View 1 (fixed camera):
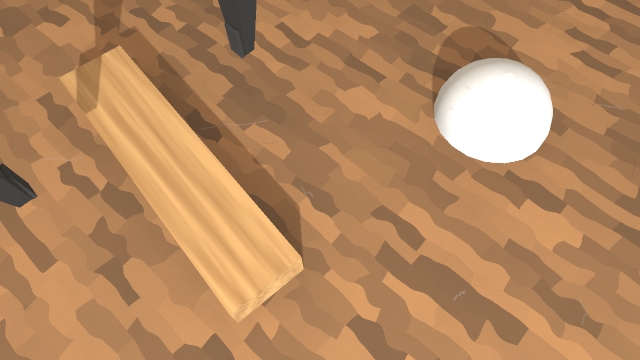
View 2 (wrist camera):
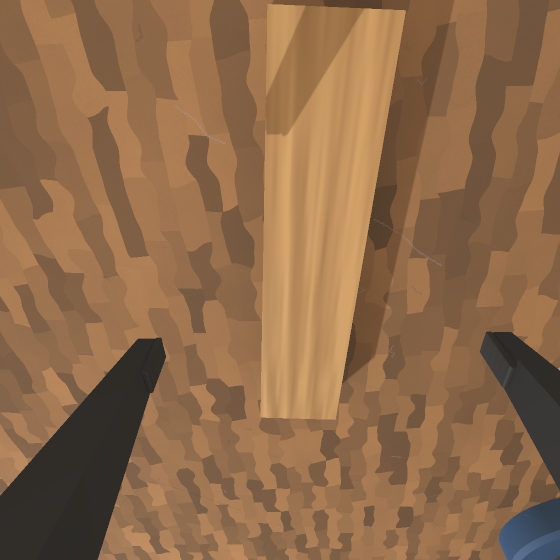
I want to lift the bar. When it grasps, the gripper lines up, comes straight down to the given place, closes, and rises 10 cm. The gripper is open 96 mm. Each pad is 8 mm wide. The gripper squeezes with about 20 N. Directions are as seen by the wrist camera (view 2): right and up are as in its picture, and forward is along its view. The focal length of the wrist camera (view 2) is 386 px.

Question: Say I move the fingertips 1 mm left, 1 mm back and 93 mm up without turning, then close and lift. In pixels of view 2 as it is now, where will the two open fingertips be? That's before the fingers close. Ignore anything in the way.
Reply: (159, 38) and (480, 27)

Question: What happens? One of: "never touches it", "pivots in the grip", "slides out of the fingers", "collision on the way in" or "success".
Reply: success
